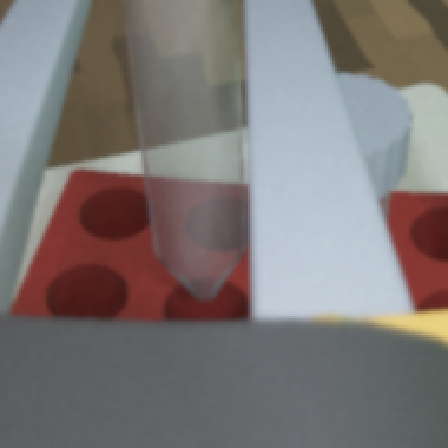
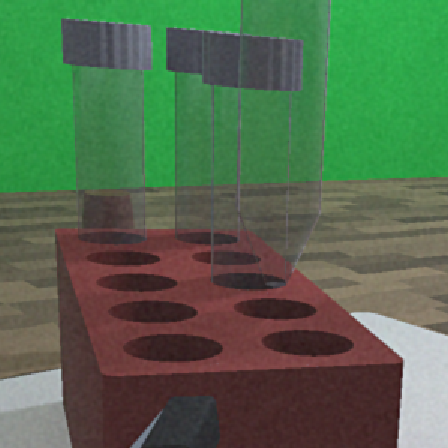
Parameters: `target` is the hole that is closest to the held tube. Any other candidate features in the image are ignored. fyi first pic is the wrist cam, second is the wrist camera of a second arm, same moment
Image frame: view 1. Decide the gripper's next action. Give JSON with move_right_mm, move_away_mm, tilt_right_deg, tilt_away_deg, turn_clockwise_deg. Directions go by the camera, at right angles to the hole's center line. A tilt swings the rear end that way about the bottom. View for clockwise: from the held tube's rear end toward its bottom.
{"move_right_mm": 0.0, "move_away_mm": 0.0, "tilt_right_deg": 0, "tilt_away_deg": 0, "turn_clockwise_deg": 0}
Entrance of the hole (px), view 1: (206, 309)
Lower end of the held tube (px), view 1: (204, 293)
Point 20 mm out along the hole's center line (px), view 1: (202, 258)
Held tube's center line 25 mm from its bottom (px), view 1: (198, 225)
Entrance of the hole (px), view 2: (275, 308)
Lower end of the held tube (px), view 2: (275, 284)
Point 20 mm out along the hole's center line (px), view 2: (277, 233)
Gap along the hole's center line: 6.6 mm
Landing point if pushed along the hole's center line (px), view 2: (275, 308)
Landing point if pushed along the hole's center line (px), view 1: (206, 309)
